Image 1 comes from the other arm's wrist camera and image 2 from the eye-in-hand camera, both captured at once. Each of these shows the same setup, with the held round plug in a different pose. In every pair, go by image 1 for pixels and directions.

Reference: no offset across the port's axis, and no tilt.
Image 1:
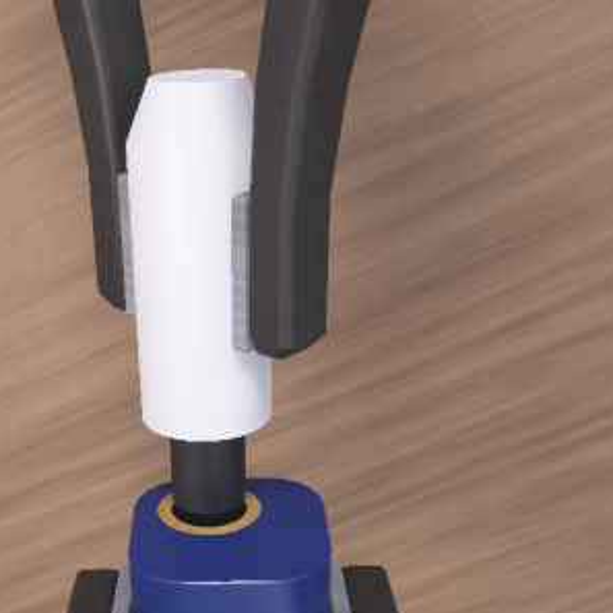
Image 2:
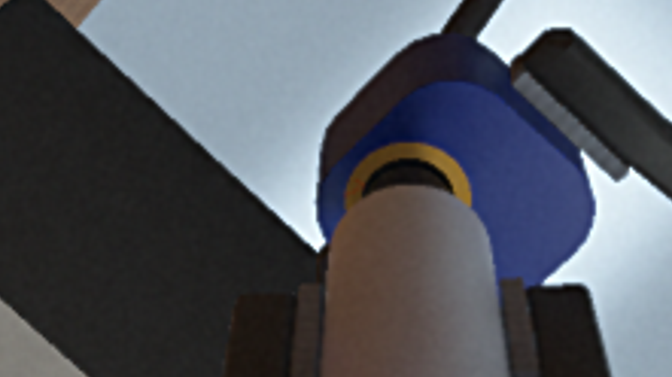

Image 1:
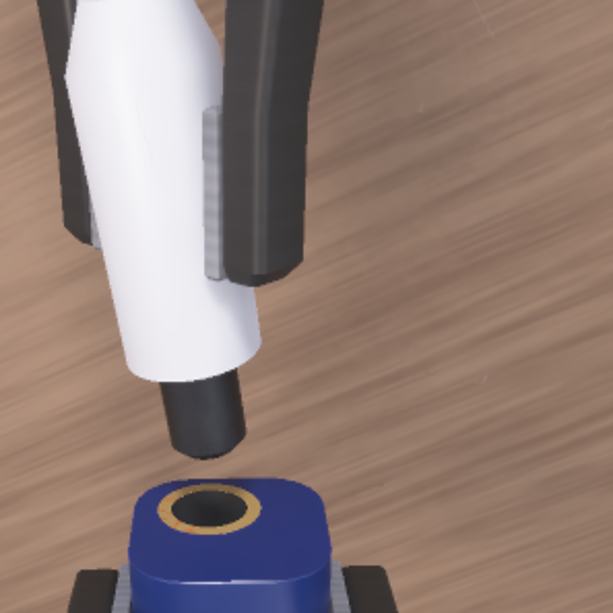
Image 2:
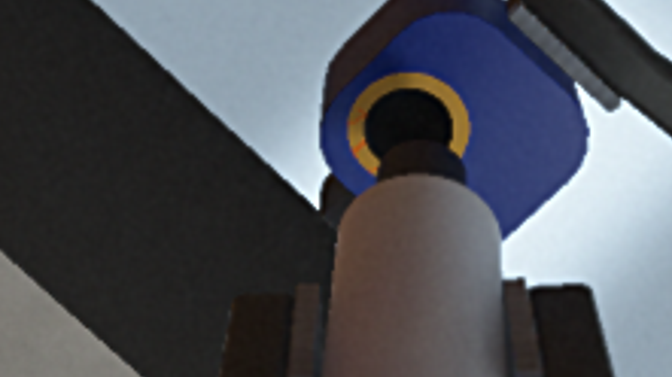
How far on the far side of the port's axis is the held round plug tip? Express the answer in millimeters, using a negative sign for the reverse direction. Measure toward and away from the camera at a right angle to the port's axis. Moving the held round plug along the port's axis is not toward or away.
-1.4

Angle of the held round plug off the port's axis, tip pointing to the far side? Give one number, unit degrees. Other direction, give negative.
4
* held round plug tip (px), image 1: (210, 446)

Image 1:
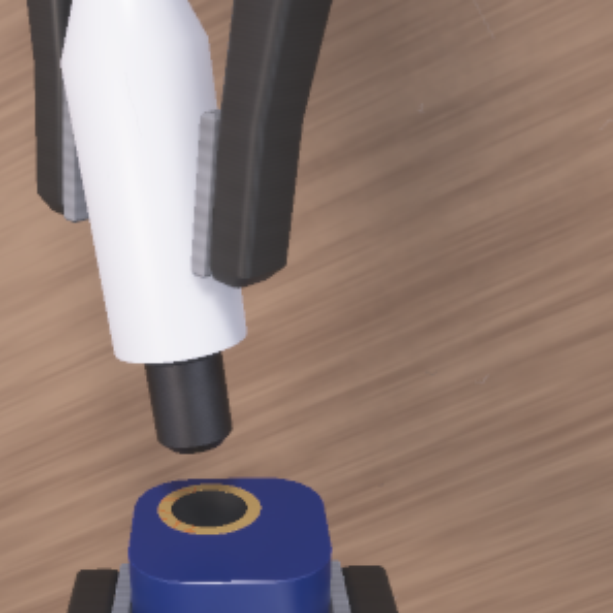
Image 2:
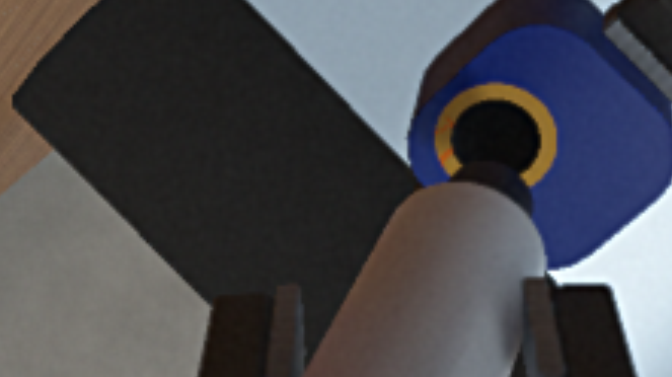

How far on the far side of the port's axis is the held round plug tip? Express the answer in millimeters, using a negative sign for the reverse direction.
-1.4

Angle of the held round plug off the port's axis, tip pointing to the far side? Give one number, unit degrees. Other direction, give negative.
-5
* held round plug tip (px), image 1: (196, 443)

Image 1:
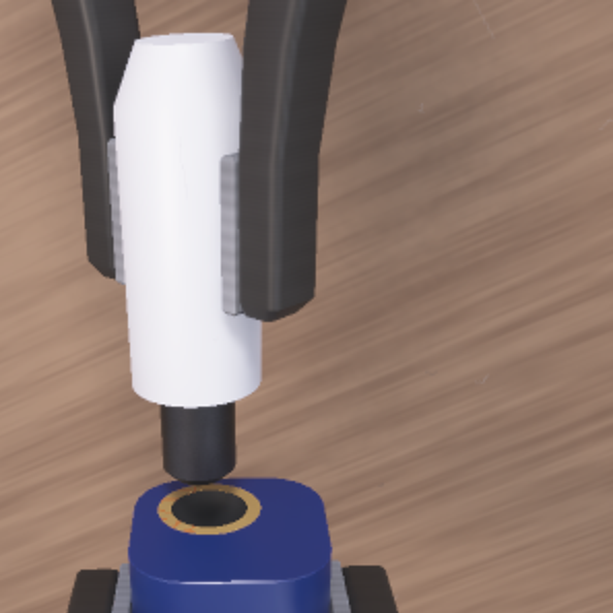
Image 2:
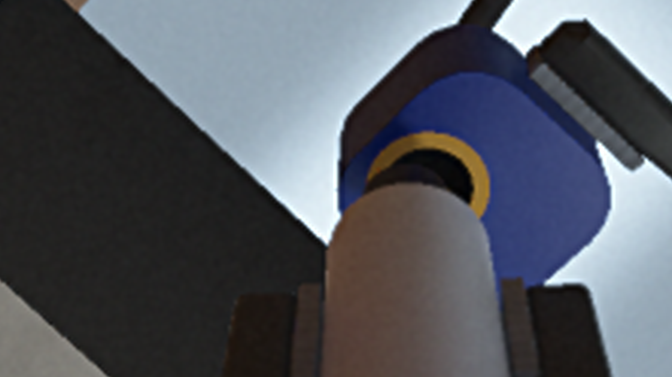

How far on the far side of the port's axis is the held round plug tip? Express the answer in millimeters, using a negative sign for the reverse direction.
2.5

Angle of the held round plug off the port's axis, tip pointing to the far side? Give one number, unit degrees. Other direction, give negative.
1
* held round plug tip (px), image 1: (199, 473)

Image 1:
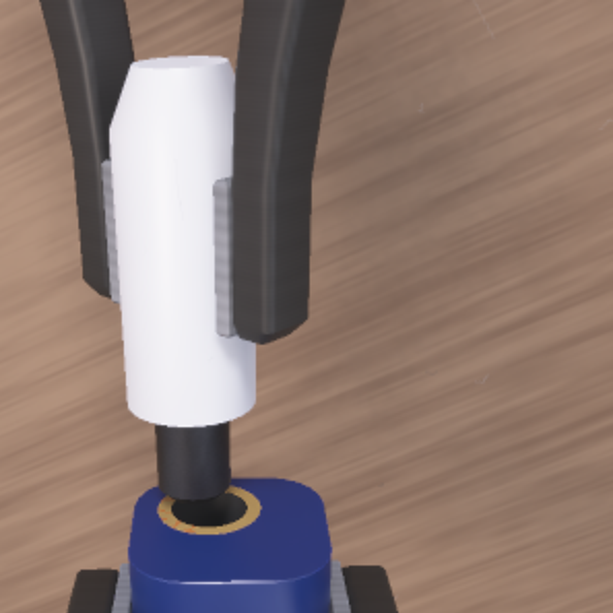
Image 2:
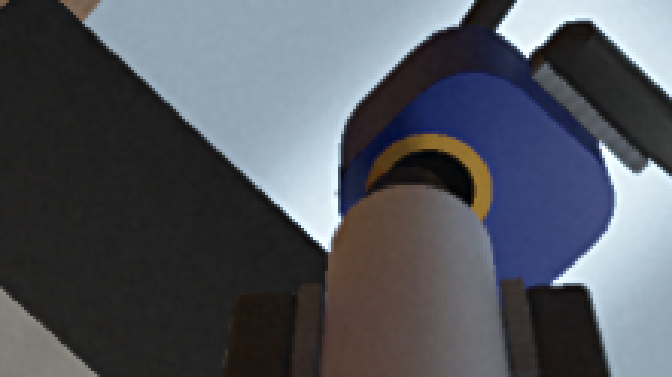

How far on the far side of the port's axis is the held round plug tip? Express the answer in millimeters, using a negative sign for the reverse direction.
1.5

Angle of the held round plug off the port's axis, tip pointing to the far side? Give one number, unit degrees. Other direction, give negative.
0
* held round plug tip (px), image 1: (194, 492)
